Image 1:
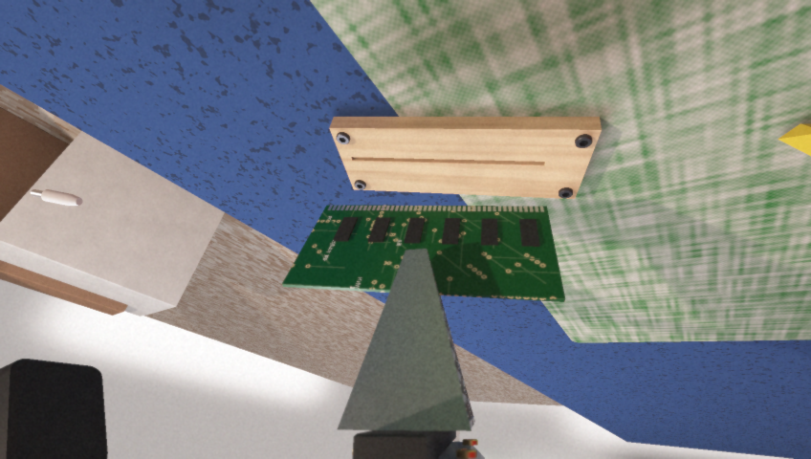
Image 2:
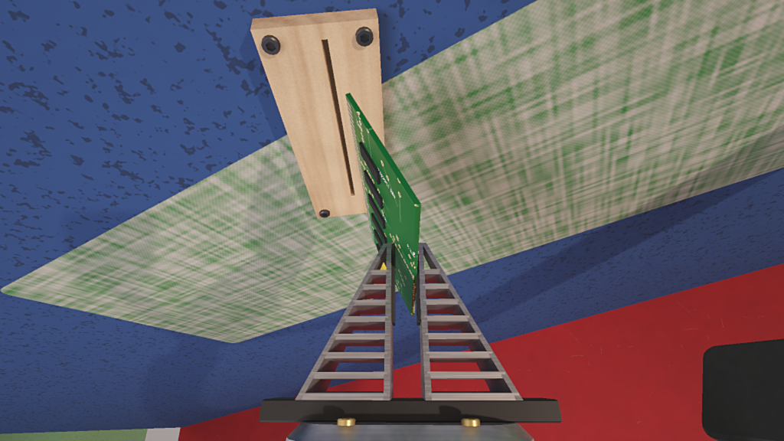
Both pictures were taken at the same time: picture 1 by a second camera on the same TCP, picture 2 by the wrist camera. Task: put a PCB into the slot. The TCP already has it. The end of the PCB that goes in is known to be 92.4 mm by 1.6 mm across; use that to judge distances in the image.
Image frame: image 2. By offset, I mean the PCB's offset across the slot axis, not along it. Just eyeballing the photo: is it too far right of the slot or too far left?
It's too far right.
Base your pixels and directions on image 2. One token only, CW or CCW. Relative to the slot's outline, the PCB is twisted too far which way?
CCW
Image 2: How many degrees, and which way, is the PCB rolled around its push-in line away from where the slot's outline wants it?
2° counterclockwise.
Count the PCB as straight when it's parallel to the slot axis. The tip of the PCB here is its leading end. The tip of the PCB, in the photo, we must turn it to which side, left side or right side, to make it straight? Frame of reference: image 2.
right
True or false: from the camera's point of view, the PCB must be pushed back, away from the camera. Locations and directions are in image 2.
True
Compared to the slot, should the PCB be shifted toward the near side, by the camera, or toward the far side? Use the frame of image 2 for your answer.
Toward the far side, 1.9 mm.
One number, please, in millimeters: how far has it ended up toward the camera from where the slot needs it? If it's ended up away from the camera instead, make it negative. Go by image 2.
+1.9 mm
